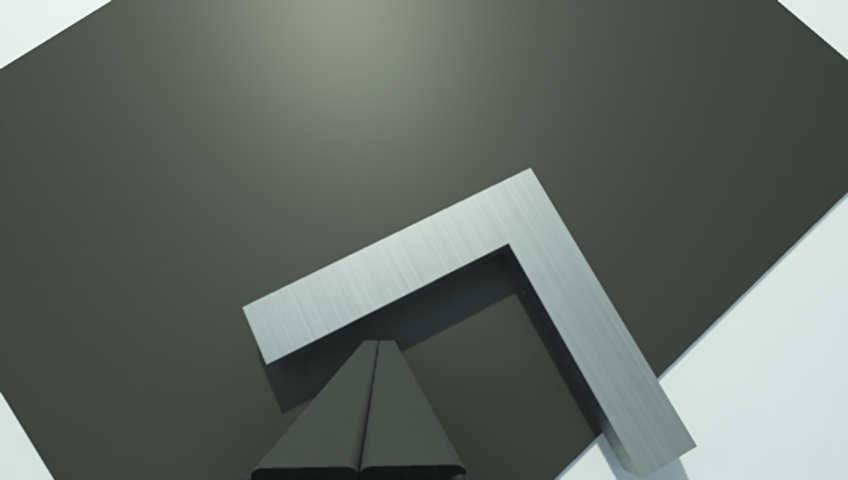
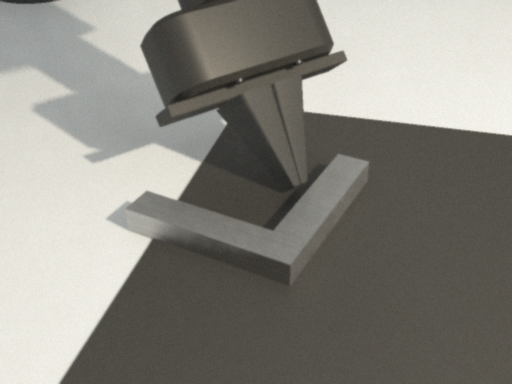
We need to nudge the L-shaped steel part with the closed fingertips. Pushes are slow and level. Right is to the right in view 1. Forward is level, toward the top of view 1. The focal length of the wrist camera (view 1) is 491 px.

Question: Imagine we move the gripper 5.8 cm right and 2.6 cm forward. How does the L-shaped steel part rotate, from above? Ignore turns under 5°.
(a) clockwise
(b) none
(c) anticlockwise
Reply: b
